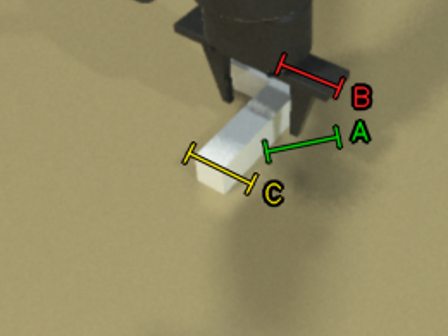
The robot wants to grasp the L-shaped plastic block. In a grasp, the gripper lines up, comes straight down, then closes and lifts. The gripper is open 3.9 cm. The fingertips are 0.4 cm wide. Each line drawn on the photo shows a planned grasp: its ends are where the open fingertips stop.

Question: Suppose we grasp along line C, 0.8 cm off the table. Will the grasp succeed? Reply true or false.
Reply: true
